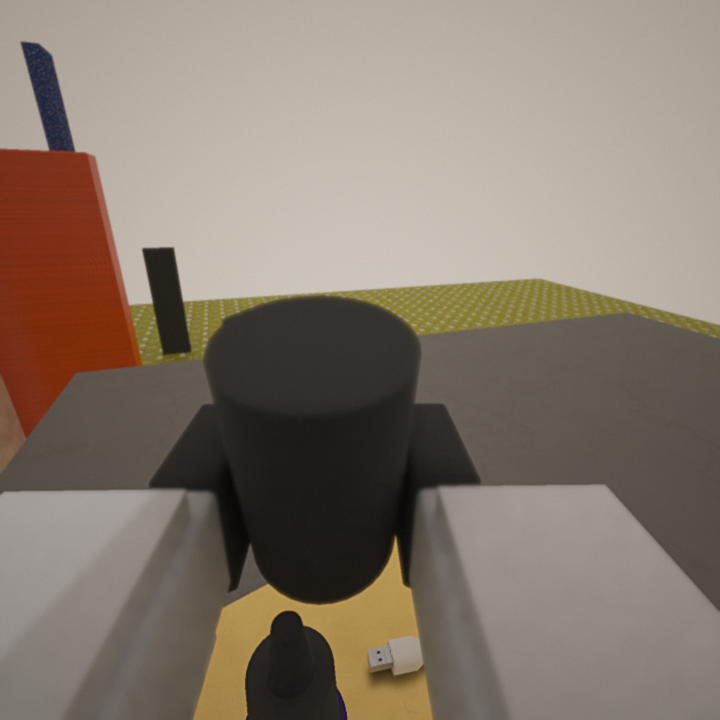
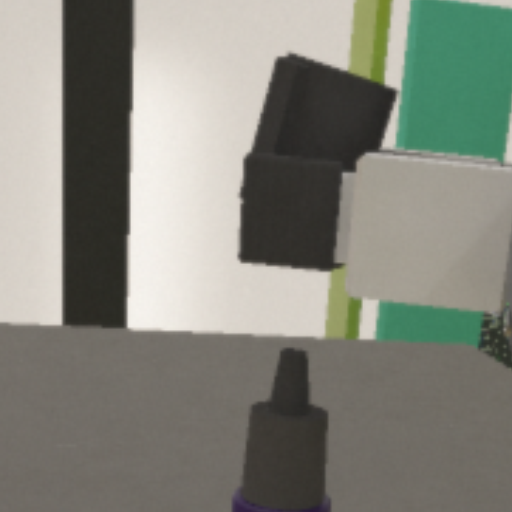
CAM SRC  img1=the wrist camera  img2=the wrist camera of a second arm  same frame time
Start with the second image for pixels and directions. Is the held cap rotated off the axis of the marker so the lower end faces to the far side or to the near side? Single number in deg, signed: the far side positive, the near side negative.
1
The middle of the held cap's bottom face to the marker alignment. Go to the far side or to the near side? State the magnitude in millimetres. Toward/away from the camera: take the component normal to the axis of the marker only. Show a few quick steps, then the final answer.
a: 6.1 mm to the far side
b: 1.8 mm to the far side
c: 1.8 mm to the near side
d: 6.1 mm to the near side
The second image: lower end at (291, 250), marker at (294, 351)
The first image: lower end at (324, 528), marker at (286, 625)
Let g be the gap along the axis, d the offset away from the second image's camera, and s the offset to the right in the second image
s ≈ -1.9 mm
In the second image it looks 17.7 mm out along the axis: 0.98 g + 0.21 d = 17.7
In the first image it looks 6.3 mm across the axis (right is positive): 0.99 d - 0.14 s = 6.3
Solving: g = 16.8 mm, d = 6.1 mm
Answer: d
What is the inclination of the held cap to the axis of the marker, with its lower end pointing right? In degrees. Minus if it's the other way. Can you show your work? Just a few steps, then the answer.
Lower end at (291, 250)
30 mm back along its center line: (342, 75)
If it were straight, that would be at (305, 67)
The difference has a component of 37.7 px right
At about 5.98 px/mm, that's 37.7 / 5.98 = 6.3 mm
Its top leans asin(6.3 / 30) = 12° that way, so its lower end points left
Answer: -12
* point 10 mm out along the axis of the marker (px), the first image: (282, 579)
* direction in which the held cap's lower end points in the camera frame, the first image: [-0.02, 0.82, 0.58]
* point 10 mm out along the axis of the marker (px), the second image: (298, 294)
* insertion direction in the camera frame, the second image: [-0.10, 0.93, 0.36]
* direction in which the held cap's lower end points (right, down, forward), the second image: [-0.31, 0.88, 0.35]
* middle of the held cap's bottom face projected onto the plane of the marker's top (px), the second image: (284, 343)
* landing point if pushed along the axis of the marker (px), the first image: (326, 608)
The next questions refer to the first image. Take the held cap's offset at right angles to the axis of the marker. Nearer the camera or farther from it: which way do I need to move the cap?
Nearer the camera.
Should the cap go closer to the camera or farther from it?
Closer
